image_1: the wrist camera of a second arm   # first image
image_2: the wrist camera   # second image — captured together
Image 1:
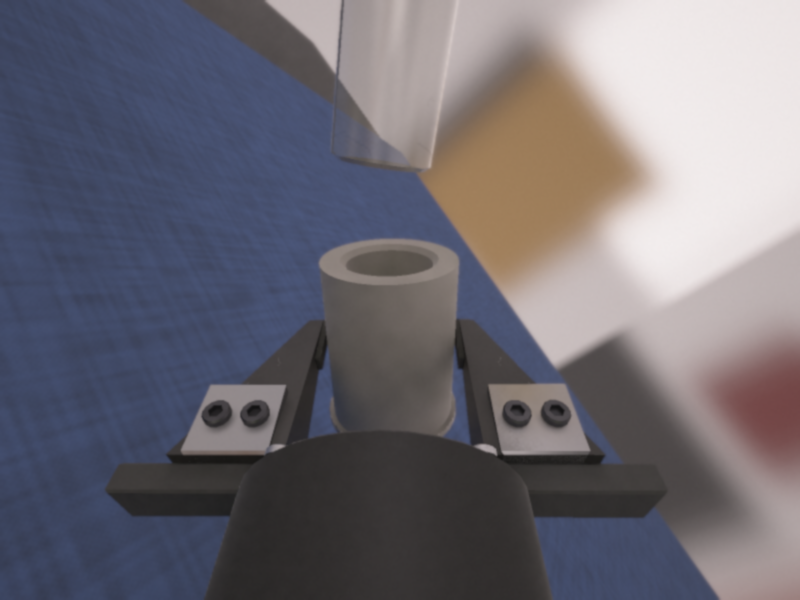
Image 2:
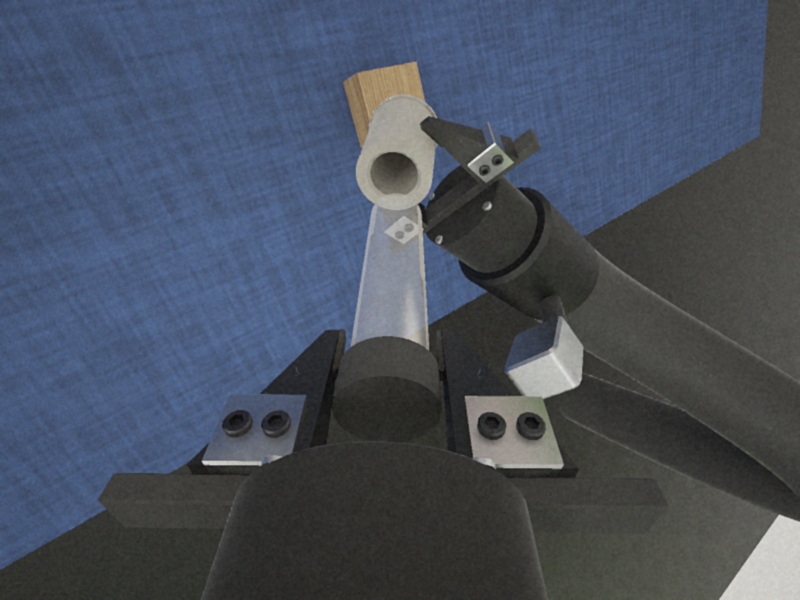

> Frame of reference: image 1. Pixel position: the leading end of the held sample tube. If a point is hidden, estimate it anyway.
(380, 163)
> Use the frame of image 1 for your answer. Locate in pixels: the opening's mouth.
(389, 258)
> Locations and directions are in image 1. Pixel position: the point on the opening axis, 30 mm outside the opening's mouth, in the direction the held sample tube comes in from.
(386, 134)
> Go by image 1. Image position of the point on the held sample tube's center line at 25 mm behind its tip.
(396, 30)
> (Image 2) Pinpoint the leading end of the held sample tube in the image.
(396, 216)
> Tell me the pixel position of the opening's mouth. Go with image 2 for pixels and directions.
(393, 176)
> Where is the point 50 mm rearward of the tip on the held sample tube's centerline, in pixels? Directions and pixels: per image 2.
(393, 282)
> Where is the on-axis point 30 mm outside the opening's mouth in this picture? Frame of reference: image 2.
(385, 212)
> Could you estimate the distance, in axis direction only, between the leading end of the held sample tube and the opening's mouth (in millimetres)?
24 mm
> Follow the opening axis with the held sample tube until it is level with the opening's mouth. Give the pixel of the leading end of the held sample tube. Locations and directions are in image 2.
(402, 187)
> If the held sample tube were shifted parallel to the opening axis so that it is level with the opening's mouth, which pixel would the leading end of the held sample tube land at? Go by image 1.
(383, 267)
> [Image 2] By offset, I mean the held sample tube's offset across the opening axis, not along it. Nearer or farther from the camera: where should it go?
nearer
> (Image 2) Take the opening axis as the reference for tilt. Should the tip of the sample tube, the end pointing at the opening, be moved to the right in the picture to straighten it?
Yes
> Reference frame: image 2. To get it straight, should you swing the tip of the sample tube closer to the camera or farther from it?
closer
